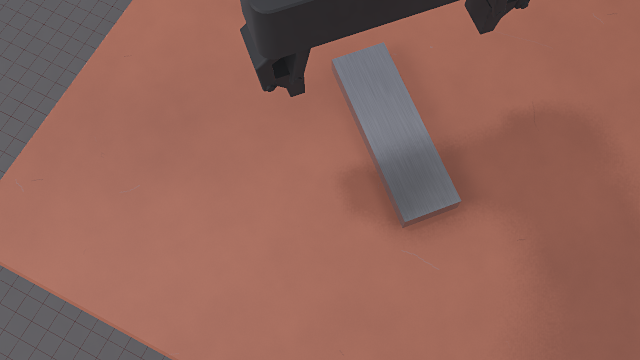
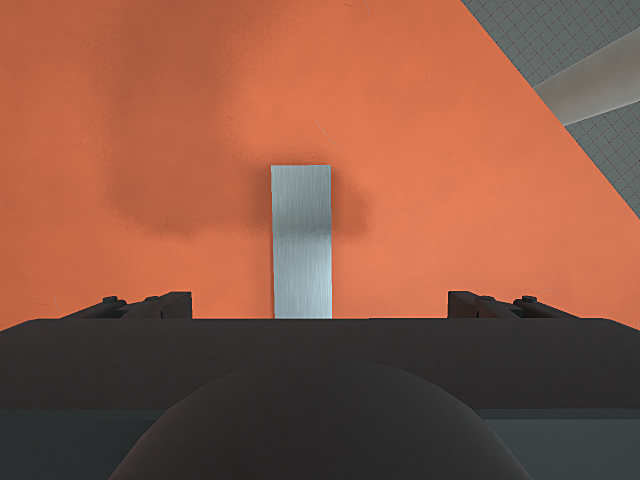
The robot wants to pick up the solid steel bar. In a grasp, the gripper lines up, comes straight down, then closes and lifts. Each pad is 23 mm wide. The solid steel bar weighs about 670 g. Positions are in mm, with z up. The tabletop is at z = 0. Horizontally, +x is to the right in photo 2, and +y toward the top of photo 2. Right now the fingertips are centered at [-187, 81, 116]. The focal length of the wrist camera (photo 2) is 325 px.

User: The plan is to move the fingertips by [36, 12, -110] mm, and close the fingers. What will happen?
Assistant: A finger hits the solid steel bar on the way in.

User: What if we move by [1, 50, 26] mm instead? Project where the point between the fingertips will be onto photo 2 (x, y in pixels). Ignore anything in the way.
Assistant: [323, 198]

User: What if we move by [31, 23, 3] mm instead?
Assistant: [396, 265]

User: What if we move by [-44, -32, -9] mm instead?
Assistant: [226, 376]

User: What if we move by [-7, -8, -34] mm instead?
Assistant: [307, 310]

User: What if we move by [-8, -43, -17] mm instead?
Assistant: [302, 389]

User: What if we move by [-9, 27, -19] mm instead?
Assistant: [300, 249]

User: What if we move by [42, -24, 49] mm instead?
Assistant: [468, 457]

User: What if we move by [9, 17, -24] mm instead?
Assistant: [338, 267]
